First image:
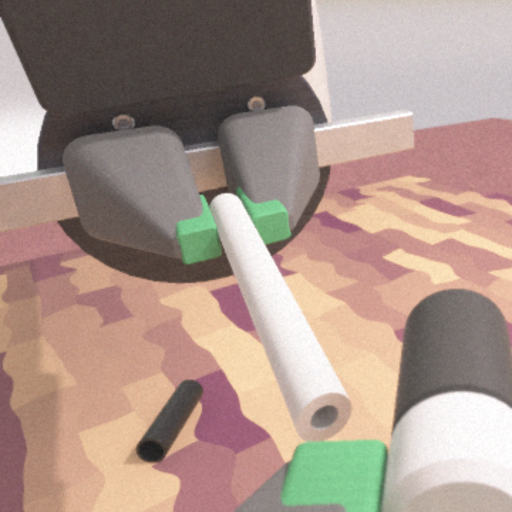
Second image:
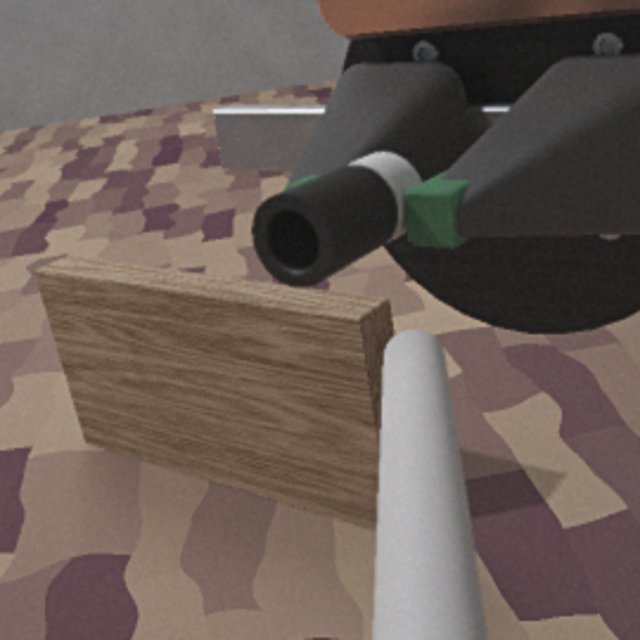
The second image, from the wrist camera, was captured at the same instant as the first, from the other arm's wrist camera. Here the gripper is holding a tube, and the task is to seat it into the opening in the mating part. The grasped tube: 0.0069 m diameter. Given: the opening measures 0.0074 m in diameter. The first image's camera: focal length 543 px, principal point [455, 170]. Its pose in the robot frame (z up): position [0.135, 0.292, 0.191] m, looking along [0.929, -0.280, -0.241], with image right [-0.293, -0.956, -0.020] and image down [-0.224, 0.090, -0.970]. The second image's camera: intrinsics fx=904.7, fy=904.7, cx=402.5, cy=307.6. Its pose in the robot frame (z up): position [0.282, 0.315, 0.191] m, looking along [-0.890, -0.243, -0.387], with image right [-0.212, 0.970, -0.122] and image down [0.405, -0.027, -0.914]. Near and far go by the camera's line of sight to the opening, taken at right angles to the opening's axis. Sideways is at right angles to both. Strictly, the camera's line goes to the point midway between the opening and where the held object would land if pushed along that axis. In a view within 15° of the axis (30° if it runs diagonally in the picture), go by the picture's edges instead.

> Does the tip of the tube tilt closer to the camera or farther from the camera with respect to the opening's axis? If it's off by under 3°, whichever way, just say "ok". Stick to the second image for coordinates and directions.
farther
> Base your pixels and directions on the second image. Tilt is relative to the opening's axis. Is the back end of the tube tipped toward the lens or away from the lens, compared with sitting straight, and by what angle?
Toward the lens, 27°
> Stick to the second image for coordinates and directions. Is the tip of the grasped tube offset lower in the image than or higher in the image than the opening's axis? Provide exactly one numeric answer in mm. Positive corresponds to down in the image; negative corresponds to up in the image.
+18.9
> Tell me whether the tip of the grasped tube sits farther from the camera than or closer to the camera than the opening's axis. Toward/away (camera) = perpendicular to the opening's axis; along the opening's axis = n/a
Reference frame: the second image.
closer
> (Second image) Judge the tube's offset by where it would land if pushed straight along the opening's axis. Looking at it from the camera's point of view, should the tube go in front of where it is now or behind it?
behind
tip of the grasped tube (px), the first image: [324, 417]
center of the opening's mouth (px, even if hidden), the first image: [455, 334]
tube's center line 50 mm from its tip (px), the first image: [244, 247]
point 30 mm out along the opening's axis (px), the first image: [452, 228]
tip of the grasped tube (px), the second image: [414, 358]
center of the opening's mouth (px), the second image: [291, 241]
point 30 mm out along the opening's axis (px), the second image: [100, 337]
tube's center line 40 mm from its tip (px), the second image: [425, 557]
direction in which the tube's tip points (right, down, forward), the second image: [-0.01, -0.29, 0.96]
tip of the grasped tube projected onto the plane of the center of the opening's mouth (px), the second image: [421, 352]
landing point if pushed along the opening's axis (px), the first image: [321, 428]
